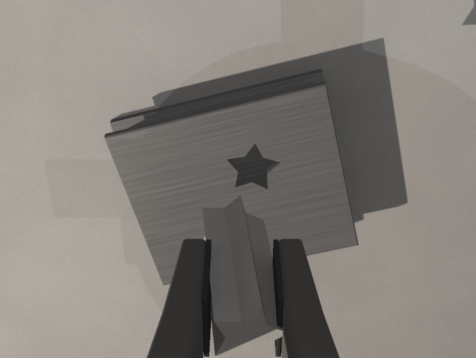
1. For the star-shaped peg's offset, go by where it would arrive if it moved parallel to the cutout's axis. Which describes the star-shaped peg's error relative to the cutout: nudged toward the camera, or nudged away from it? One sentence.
It's nudged toward the camera.
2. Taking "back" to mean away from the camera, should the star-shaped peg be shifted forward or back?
back
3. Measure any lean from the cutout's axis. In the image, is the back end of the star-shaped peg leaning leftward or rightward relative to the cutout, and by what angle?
Rightward, 6°
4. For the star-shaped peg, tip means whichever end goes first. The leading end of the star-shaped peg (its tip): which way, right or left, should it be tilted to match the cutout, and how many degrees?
Right, 6°
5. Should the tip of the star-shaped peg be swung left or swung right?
It should be swung right.
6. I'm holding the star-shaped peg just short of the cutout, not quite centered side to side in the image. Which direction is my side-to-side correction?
Rightward.
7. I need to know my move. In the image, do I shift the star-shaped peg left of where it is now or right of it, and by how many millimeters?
Right of it, 5.9 mm
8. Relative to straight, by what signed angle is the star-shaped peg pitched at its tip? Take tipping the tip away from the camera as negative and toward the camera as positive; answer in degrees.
+5°
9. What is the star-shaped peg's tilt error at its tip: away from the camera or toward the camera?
The tip is off by 5° toward the camera.
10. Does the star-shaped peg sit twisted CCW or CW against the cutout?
It sits twisted 14° CW.
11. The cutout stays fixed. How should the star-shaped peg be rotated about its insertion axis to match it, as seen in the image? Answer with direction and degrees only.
counterclockwise 14 degrees
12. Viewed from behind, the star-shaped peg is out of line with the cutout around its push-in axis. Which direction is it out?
Clockwise
